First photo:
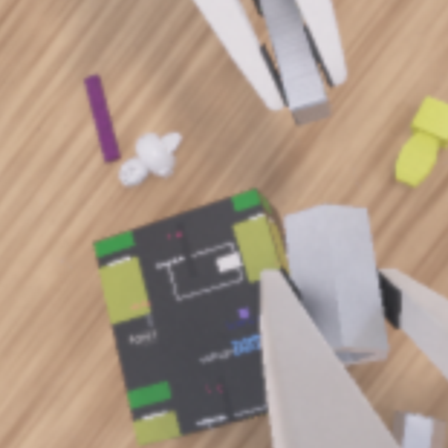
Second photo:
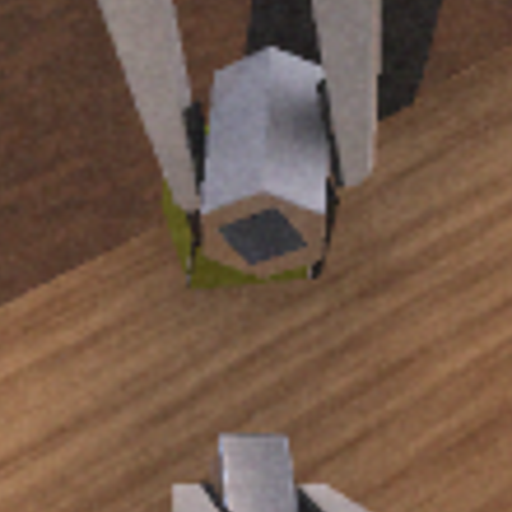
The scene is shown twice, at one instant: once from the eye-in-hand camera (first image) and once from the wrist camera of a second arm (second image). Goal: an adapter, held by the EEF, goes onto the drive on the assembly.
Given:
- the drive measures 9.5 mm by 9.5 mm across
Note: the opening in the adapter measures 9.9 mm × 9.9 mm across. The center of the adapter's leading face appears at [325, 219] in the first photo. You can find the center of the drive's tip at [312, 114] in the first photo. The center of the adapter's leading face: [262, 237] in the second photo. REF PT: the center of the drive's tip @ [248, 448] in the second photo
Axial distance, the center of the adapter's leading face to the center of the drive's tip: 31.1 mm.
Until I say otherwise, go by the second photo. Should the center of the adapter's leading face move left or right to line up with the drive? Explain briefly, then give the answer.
Leading end at [262, 237], drive at [248, 448]
Gap along the axis ≈ 31.1 mm
Pushed straight on, it lands at [283, 416]
Its miss has a component of 38.8 px right
Scale that way ≈ 7.61 px/mm
Offset = 38.8 / 7.61 = 5.1 mm
So: Left
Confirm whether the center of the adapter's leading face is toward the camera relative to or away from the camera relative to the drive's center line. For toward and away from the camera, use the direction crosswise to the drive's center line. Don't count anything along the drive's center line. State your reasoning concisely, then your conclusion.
The second photo: leading end at [262, 237], drive at [248, 448]
The first photo: leading end at [325, 219], drive at [312, 114]
Let g be the gap along the axis, d the offset away from the second photo's camera, and s the offset to the right in the second photo
s ≈ 5.1 mm
In the second photo it looks 30.8 mm out along the axis: 0.86 g - 0.5 d + 0.01 s = 30.8
In the first photo it looks 23.3 mm out along the axis: 0.88 g + 0.47 d - 0.08 s = 23.3
Solving: g = 31.2 mm, d = -7.9 mm
So: Toward
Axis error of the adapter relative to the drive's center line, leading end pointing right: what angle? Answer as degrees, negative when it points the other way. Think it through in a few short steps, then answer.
Leading end at [262, 237]
30 mm back along its center line: [270, 95]
If it were straight, that would be at [245, 94]
The difference has a component of 25.1 px right
At about 6.47 px/mm, that's 25.1 / 6.47 = 3.9 mm
Its tail end leans asin(3.9 / 30) = 7° that way, so its leading end points left
So: -7
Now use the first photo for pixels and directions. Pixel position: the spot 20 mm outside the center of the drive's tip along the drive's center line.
[333, 185]
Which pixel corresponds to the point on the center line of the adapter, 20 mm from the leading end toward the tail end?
[336, 308]
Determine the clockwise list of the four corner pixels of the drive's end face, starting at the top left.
[293, 112], [325, 101], [331, 116], [299, 126]
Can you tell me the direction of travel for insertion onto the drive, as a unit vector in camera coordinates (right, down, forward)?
[-0.13, -0.87, 0.48]
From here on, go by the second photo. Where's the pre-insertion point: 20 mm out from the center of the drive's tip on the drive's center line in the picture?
[236, 332]
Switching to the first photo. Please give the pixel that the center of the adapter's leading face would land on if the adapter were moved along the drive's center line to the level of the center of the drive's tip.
[292, 102]
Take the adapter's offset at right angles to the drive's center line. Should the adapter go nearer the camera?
No
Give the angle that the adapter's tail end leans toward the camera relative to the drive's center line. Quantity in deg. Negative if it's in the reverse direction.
0
